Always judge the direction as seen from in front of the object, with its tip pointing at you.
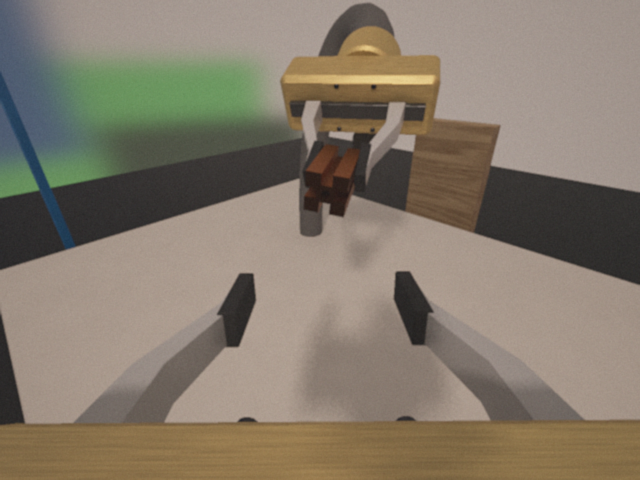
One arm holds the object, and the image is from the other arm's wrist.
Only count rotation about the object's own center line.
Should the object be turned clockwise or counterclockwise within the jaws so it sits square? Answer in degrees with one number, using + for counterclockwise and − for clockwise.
+7
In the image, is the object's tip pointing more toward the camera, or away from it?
Toward
